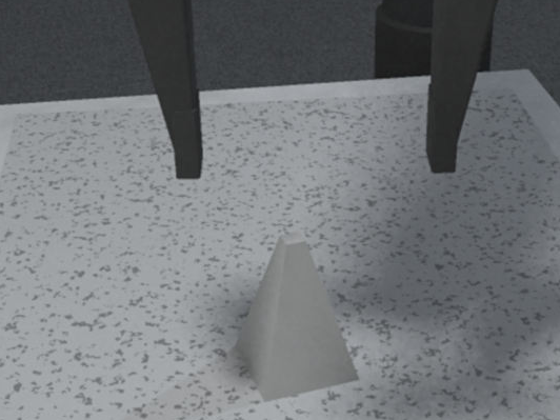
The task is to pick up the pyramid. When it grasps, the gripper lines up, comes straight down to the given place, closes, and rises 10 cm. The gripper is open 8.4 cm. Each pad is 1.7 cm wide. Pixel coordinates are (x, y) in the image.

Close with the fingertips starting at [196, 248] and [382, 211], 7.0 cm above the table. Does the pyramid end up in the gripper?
No
